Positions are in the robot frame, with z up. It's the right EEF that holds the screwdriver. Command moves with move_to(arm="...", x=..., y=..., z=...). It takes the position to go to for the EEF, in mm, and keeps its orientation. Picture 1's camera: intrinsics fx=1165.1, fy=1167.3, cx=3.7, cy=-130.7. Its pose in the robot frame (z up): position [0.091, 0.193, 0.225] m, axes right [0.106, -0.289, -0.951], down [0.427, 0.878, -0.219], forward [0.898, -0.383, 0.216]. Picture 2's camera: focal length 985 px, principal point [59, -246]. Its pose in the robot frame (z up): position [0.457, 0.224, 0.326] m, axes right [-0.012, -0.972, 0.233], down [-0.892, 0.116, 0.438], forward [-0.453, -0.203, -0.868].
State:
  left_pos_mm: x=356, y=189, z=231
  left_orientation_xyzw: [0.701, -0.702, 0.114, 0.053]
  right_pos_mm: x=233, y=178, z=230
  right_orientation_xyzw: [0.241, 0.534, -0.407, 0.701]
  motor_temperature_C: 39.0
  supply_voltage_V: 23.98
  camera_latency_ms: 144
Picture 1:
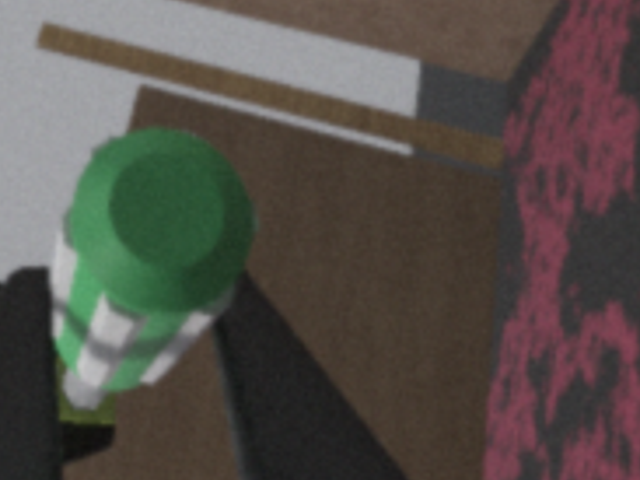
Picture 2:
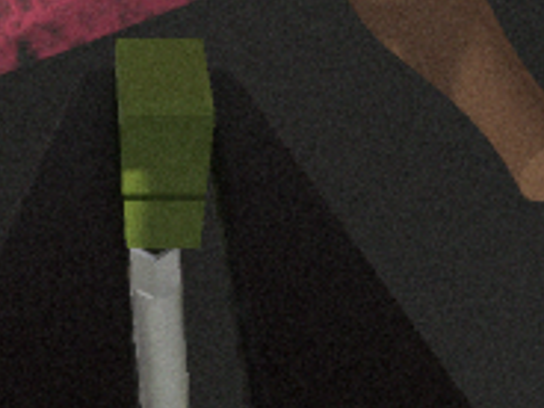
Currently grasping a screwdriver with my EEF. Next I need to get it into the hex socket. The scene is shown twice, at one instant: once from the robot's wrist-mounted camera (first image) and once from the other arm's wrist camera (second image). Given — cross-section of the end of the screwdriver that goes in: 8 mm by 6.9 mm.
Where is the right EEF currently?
x=233, y=178, z=230
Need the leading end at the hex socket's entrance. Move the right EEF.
move_to(arm="right", x=238, y=178, z=230)
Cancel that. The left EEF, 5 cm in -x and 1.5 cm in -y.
move_to(arm="left", x=306, y=174, z=231)
